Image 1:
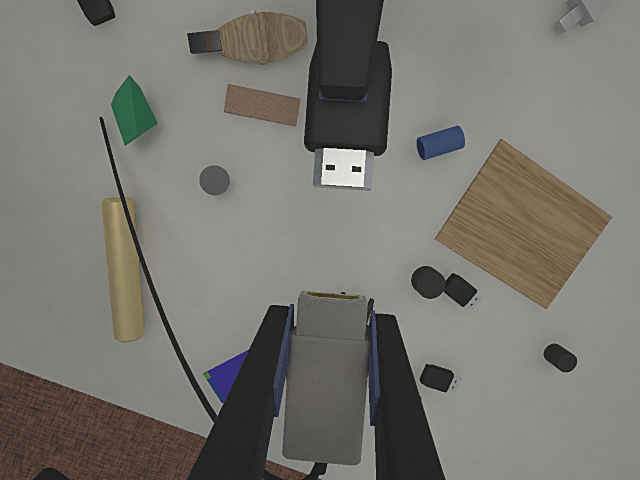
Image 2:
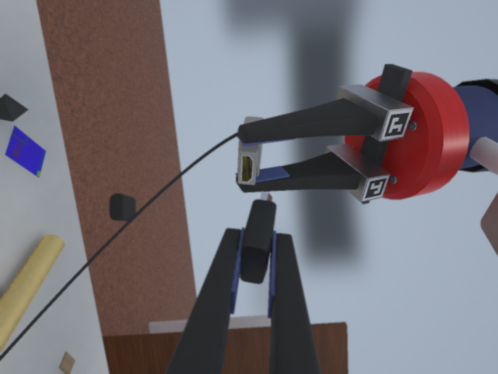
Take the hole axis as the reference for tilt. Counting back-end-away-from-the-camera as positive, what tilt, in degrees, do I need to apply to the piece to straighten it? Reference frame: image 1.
-5.0 degrees
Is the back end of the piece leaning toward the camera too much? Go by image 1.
No
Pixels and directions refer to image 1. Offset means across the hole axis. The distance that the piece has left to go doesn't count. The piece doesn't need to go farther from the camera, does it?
Yes, it does.
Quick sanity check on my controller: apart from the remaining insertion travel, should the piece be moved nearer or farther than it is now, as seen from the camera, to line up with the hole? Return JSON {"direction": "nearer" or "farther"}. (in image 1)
{"direction": "farther"}
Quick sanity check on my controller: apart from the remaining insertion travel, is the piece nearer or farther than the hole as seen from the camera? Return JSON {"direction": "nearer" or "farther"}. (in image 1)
{"direction": "nearer"}
